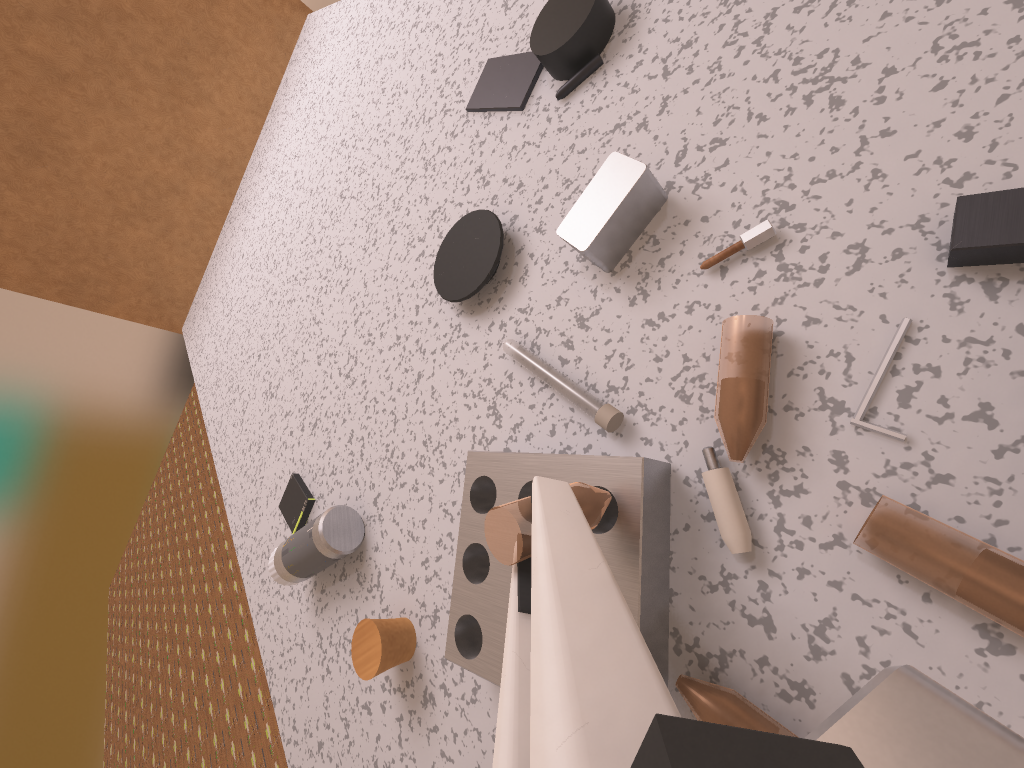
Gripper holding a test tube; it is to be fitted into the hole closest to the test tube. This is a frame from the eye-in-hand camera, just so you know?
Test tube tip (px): (606, 496)
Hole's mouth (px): (597, 509)
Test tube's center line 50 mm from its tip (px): (529, 525)
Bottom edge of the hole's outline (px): (597, 533)
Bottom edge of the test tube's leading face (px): (607, 502)
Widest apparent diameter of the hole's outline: 48 px
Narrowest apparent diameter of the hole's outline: 40 px
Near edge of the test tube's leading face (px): (611, 496)
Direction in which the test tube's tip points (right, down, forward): [0.73, -0.04, 0.68]
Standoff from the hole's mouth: 3.1 mm
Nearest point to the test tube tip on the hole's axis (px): (593, 509)
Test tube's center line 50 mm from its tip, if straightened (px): (540, 492)
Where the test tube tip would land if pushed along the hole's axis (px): (609, 496)
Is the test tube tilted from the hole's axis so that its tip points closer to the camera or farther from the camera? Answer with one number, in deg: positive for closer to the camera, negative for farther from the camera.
7.6
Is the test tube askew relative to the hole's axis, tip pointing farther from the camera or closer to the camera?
Closer
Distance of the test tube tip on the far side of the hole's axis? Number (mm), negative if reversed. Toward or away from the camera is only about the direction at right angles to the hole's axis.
-6.7
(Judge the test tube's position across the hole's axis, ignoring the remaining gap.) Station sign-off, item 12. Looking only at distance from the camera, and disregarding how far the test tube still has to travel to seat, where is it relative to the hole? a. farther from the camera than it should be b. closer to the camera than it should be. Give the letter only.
b
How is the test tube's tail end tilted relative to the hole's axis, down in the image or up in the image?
Down
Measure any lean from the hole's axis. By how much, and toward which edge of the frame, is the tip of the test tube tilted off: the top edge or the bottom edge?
14.3° toward the top edge
